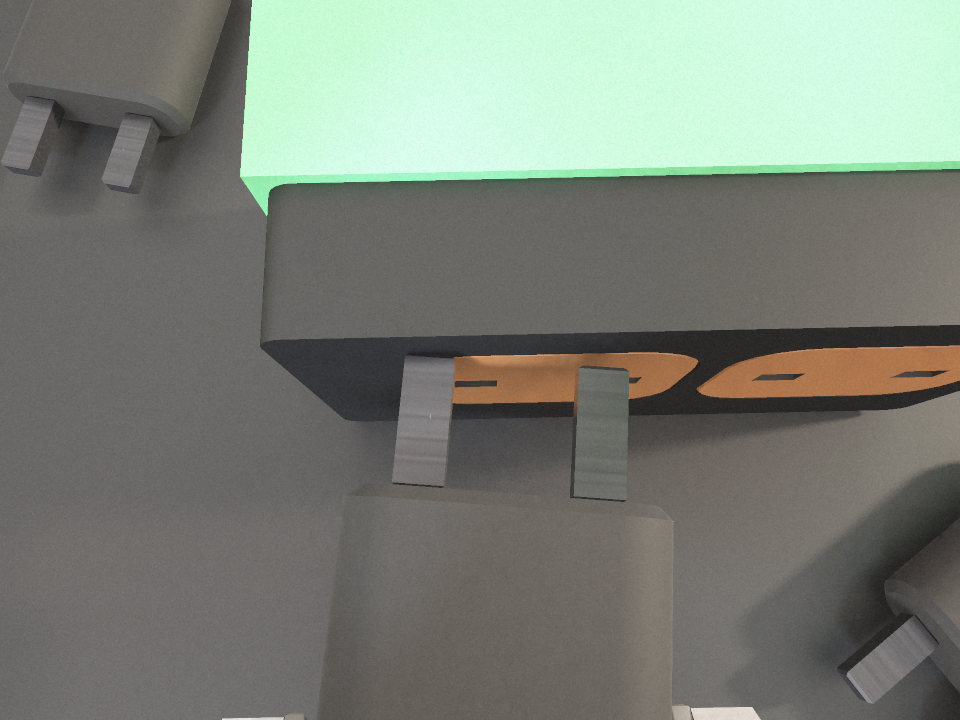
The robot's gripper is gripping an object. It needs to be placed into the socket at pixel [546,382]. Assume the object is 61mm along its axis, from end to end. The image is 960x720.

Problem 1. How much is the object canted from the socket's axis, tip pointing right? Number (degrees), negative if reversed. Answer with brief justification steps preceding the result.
Tip at (516, 363)
30 mm back along its center line: (500, 608)
If it were straight, that would be at (524, 608)
The difference has a component of 24.5 px left
At about 8.44 px/mm, that's 24.5 / 8.44 = 2.9 mm
Its tail end leans asin(2.9 / 30) = 6° that way, so its tip points right
So: 6
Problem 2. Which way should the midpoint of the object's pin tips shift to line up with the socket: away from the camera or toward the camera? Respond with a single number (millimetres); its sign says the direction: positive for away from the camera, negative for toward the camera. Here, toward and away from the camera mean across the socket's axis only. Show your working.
Tip at (516, 363), socket at (546, 382)
Gap along the axis ≈ 1.5 mm
Pushed straight in, it lands at (516, 352)
Its miss has a component of 31.0 px toward the camera
Scale that way ≈ 1.62 px/mm
Offset = 31.0 / 1.62 = 19.1 mm
So: 19.1
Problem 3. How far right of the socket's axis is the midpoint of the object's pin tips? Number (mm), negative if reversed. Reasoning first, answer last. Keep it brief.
Tip at (516, 363), socket at (546, 382)
Gap along the axis ≈ 1.5 mm
Pushed straight in, it lands at (516, 352)
Its miss has a component of 28.9 px left
Scale that way ≈ 7.05 px/mm
Offset = 28.9 / 7.05 = 4.1 mm
So: -4.1
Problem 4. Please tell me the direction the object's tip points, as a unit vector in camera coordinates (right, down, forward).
[0.08, -0.97, 0.24]
